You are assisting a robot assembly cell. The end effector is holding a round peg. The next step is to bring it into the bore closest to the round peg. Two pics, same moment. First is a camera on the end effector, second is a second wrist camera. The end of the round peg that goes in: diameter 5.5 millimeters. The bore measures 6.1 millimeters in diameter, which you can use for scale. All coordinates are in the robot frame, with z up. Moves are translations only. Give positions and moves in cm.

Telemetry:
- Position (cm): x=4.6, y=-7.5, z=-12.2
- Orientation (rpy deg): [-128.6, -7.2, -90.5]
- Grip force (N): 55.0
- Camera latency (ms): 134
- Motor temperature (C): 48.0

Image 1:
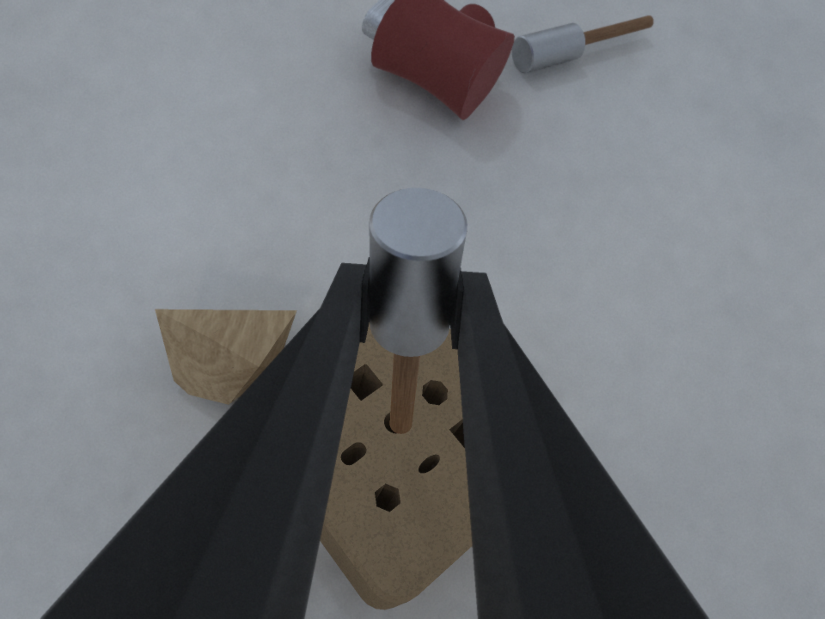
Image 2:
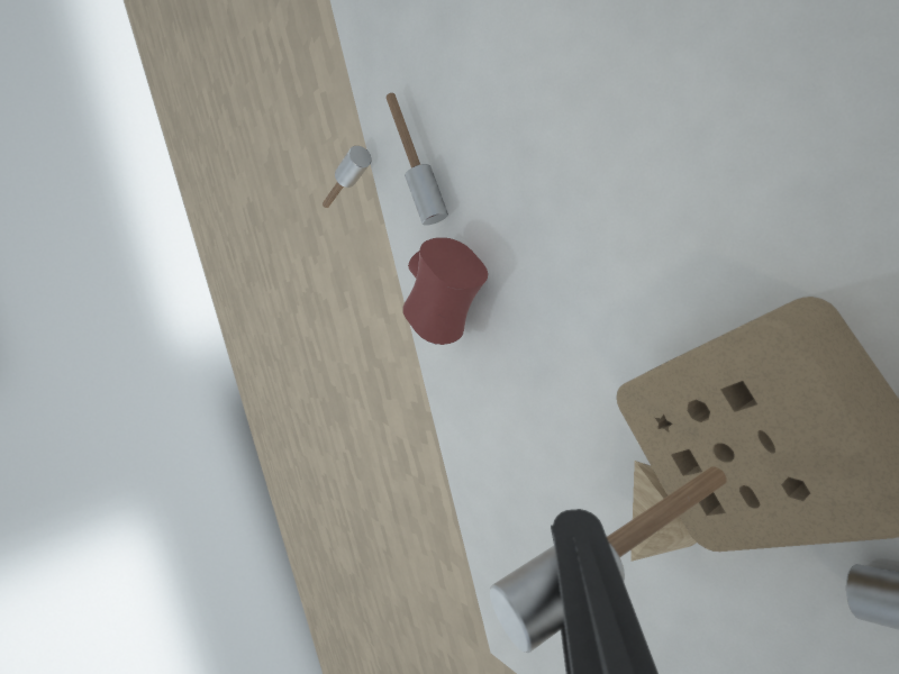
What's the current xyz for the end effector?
x=4.6, y=-7.5, z=-12.2
